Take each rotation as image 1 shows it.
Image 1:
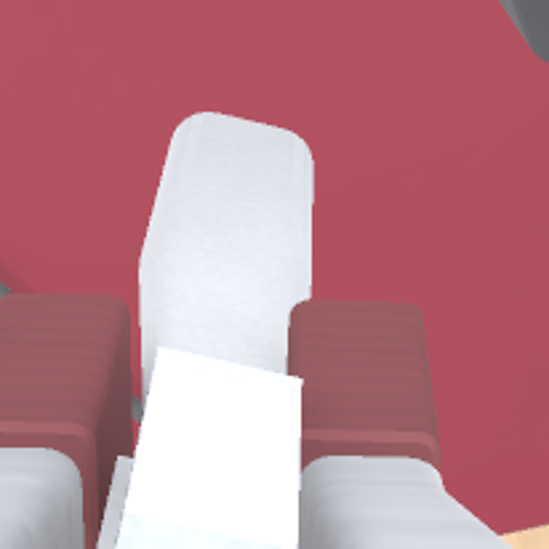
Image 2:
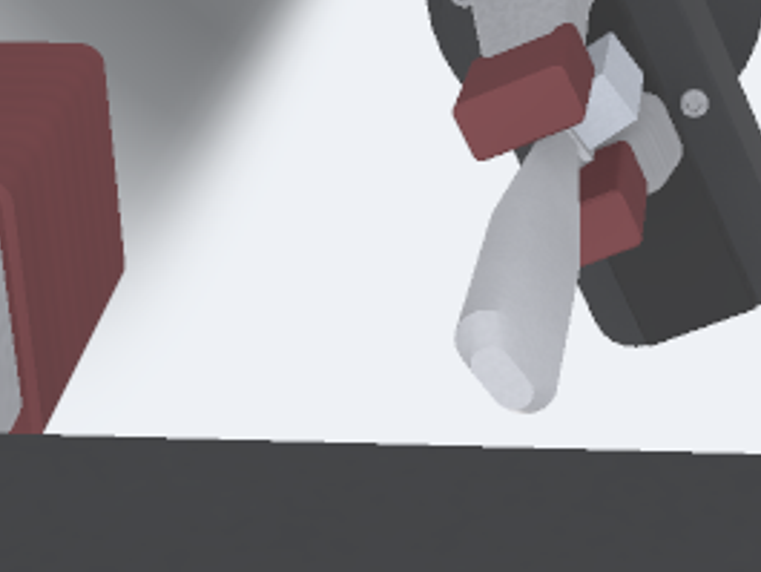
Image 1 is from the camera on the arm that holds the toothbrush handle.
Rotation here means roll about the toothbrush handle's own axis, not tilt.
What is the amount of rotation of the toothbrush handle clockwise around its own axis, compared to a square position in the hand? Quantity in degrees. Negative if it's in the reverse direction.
+12.4
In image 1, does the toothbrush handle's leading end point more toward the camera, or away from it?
Away
